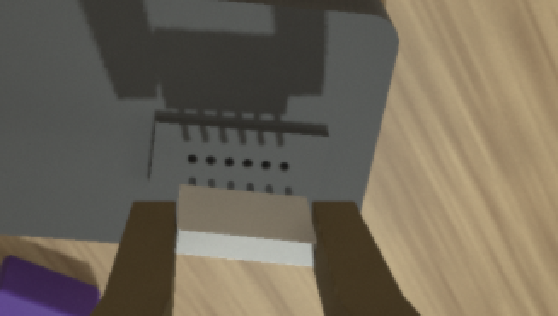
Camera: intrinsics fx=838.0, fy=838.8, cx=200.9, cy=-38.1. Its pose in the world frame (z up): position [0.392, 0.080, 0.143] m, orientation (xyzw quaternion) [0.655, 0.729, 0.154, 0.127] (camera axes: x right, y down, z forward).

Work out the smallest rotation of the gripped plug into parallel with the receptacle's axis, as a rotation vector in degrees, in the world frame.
[-2, 11, 0]
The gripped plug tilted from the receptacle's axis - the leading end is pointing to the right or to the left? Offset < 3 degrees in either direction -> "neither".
neither
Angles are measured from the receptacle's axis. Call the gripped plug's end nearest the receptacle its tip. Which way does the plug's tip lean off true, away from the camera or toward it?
Away
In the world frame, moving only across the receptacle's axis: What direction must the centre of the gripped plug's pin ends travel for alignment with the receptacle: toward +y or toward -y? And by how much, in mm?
0.0 mm
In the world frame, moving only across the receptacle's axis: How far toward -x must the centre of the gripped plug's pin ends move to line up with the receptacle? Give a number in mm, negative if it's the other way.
-0.1
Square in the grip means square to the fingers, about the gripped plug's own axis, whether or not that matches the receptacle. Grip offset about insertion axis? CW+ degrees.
+6.3°
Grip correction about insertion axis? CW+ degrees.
-6.3°
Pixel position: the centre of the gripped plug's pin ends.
(240, 185)
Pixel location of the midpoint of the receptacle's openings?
(238, 162)
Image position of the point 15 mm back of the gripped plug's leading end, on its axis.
(244, 228)
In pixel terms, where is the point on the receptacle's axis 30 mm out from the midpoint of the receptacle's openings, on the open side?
(249, 280)
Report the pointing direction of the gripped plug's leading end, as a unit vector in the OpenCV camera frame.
[0.00, -0.21, 0.98]
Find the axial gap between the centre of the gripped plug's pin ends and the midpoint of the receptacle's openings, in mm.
6.8
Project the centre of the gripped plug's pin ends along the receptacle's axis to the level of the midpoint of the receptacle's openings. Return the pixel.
(238, 162)
